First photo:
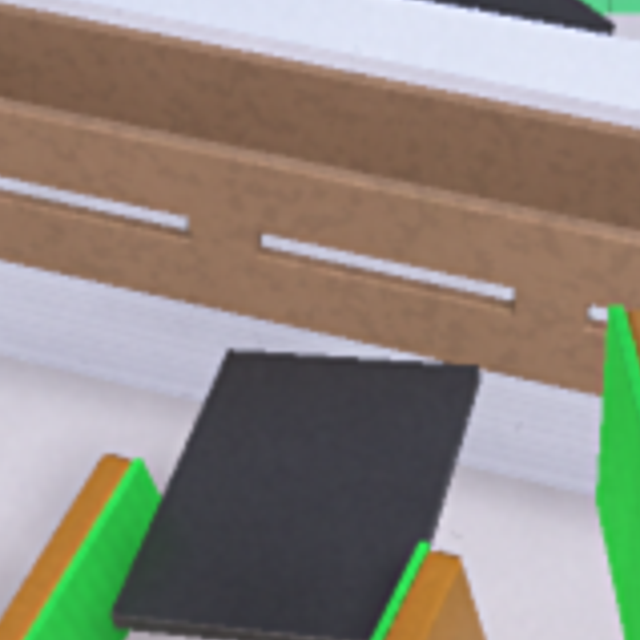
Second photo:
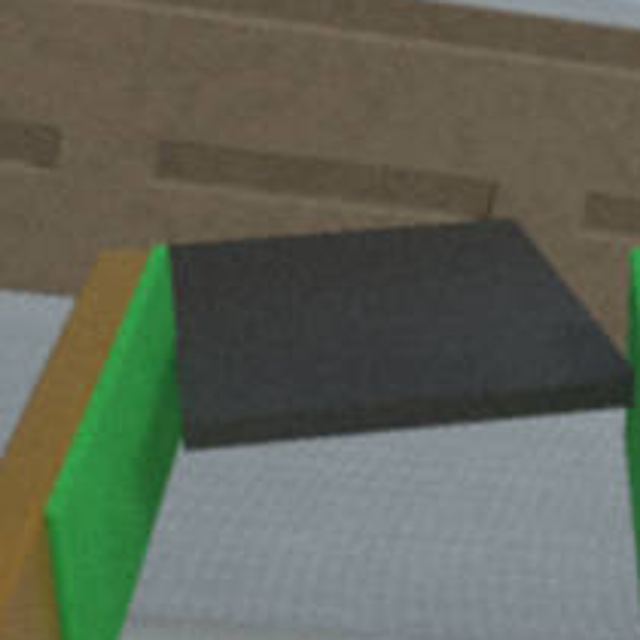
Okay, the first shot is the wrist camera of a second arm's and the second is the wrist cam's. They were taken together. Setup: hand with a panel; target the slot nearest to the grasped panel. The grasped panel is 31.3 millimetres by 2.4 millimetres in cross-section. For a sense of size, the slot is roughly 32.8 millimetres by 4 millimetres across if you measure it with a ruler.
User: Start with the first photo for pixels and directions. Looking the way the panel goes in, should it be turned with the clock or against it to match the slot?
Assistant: With it
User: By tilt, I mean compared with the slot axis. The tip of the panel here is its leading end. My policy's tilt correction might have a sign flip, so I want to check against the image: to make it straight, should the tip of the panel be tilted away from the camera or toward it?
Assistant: The tip should be tilted toward the camera.
